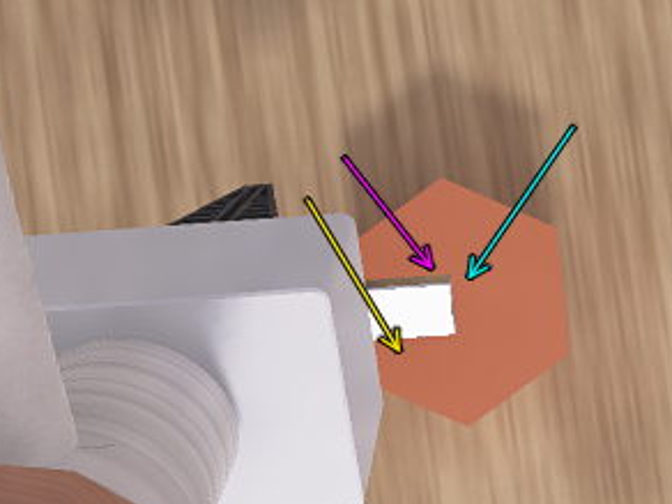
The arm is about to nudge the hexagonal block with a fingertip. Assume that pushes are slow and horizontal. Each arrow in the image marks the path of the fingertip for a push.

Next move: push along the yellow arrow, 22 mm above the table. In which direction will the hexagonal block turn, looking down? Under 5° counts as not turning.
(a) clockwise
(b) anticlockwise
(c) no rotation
b
